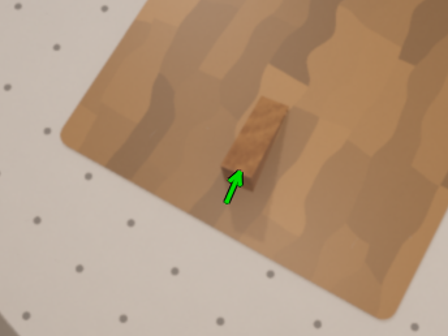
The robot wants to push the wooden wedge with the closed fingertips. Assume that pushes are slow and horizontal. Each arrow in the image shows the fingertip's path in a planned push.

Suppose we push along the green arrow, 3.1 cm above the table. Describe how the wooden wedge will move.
It slides along with almost no turn.

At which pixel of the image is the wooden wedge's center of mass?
(251, 150)

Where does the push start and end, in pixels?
From (226, 201) to (239, 173)
